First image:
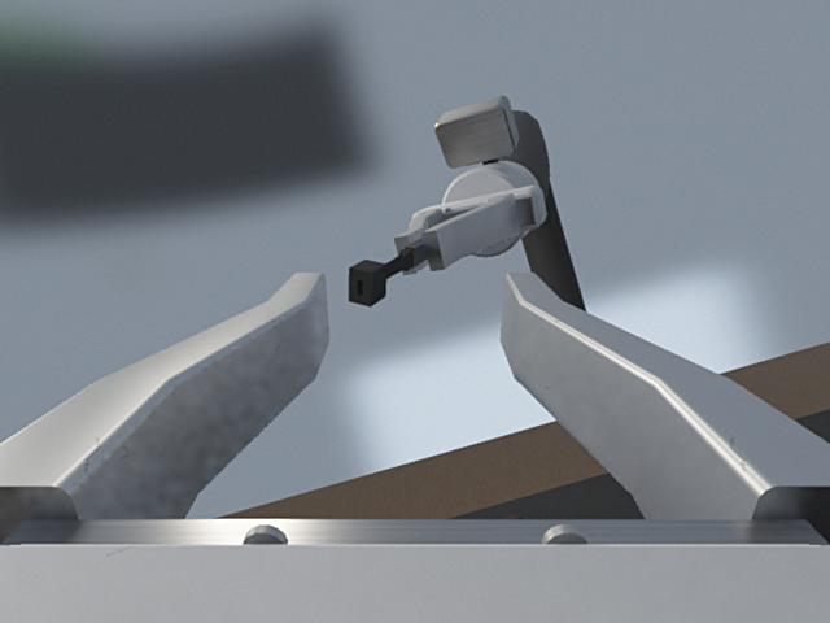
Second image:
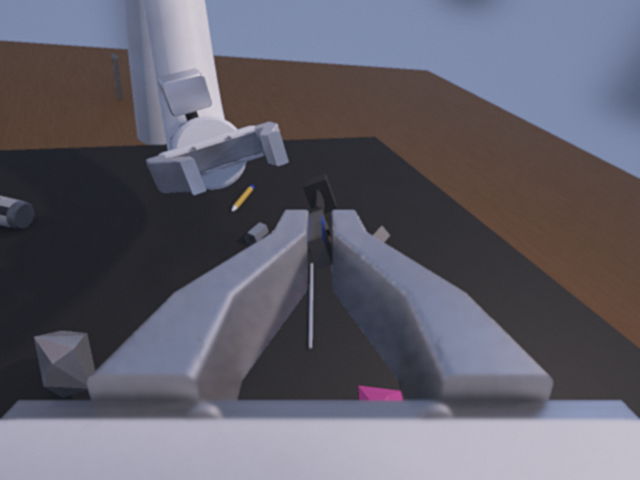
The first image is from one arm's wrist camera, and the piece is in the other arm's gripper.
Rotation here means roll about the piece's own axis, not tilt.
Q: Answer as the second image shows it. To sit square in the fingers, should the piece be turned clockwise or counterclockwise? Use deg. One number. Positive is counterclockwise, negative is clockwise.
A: -20

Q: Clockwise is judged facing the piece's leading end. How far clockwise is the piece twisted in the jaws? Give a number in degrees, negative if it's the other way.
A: 20

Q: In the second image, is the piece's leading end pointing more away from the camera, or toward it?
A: Away

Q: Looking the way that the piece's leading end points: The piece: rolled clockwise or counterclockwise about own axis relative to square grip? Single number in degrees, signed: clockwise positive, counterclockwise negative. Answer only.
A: -20

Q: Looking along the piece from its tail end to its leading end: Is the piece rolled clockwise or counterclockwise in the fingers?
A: Counterclockwise

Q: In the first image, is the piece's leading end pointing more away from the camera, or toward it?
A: Toward
